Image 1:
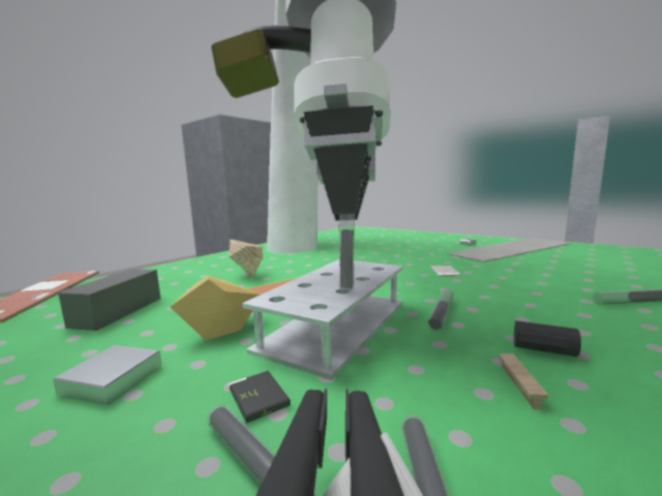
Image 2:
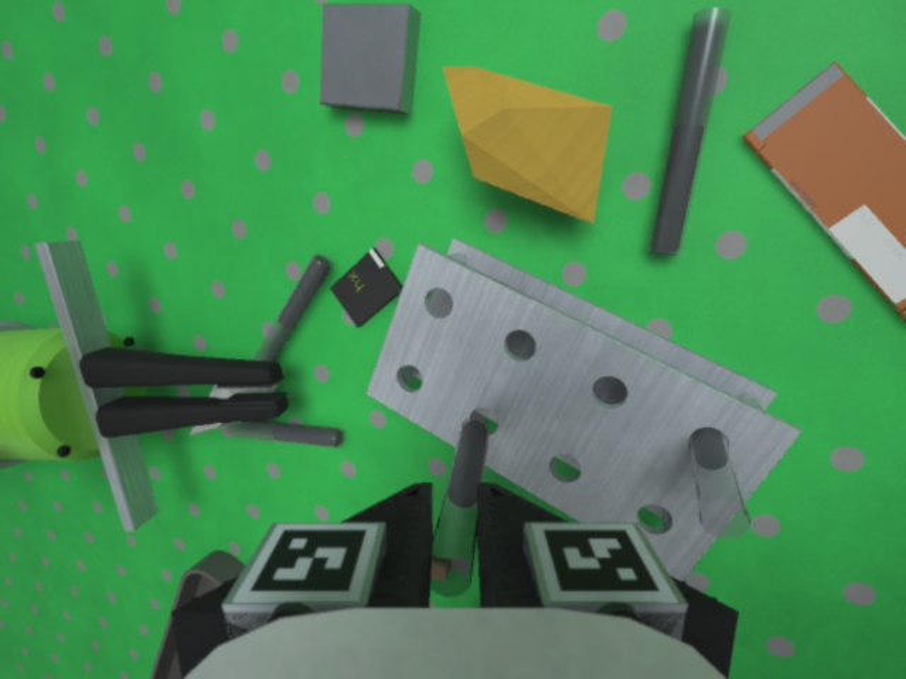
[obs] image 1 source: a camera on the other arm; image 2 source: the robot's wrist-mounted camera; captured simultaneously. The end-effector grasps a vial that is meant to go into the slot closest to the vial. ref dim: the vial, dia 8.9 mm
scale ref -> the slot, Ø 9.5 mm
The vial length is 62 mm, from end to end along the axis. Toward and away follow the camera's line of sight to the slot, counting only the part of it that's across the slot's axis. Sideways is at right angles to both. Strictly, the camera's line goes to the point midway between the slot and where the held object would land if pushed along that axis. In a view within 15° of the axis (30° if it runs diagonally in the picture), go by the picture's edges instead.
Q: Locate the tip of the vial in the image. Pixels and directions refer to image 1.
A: (346, 289)
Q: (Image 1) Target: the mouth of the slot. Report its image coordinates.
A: (343, 291)
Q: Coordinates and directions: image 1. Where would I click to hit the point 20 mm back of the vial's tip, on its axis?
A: (346, 255)
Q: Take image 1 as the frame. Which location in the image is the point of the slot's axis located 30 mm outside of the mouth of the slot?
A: (342, 241)
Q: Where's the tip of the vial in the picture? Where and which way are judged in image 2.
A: (475, 429)
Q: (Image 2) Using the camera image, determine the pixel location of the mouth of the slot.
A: (483, 421)
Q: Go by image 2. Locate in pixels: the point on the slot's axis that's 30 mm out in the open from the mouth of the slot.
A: (445, 467)
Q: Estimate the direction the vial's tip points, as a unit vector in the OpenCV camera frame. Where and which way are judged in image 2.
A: [0.12, -0.27, 0.96]
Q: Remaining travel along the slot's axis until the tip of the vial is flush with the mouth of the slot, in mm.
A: 2 mm
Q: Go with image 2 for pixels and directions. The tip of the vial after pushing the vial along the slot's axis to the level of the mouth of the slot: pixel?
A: (477, 426)
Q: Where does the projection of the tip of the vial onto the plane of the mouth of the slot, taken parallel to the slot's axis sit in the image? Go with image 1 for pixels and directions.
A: (346, 292)
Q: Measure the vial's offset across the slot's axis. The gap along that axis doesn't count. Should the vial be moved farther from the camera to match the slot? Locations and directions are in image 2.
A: No
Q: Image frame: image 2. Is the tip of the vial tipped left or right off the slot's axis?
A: Left
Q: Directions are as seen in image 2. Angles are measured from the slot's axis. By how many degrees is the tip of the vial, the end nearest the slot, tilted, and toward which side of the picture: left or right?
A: 13° to the left
